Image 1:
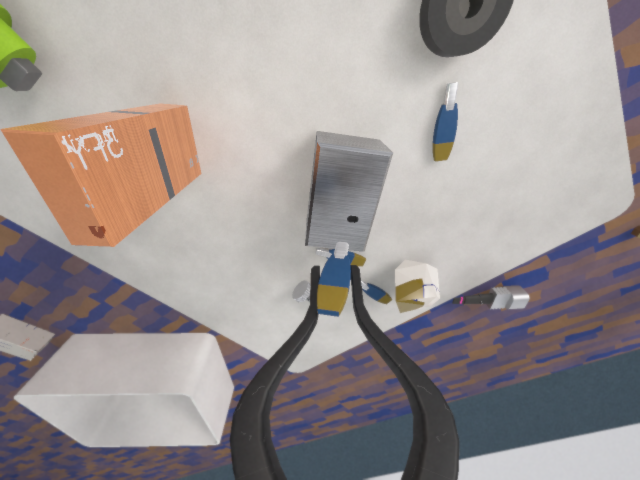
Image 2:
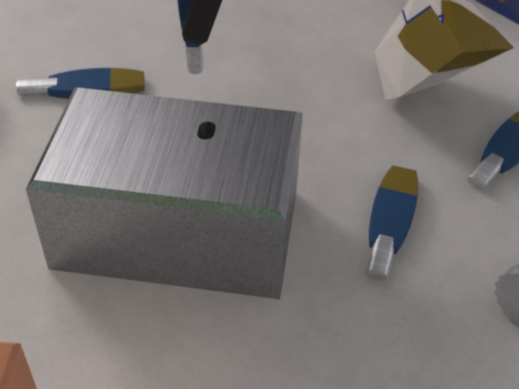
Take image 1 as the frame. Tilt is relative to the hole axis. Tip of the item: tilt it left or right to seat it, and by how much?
Left by 12°
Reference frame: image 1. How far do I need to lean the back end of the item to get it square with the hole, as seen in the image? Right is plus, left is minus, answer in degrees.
12°
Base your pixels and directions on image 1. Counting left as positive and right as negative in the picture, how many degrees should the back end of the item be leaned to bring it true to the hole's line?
-12°
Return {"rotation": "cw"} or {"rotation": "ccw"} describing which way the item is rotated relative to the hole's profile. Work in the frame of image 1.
{"rotation": "ccw"}
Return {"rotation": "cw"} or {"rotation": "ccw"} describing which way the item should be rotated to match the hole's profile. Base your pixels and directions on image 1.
{"rotation": "cw"}
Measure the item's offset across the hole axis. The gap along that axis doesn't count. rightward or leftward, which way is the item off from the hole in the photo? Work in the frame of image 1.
leftward
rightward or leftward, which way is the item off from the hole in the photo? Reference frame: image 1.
leftward
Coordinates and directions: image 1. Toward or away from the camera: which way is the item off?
Toward the camera
